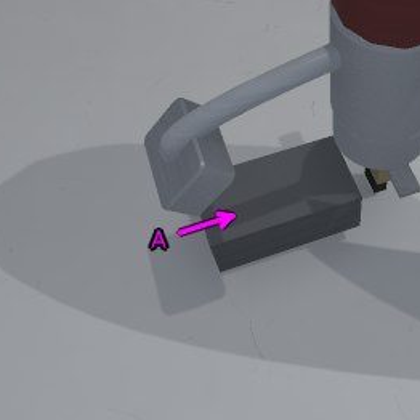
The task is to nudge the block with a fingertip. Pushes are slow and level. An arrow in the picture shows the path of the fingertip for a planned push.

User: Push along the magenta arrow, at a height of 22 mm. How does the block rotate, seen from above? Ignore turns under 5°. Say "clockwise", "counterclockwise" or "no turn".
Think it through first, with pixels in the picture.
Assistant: The push goes from (180, 232) to (232, 216).
In the picture, it goes mostly right.
The center of mass is at (277, 203).
The push's line passes through the center of mass.
Pushing right, through the center of mass, slides it with almost no turn.
Answer: no turn
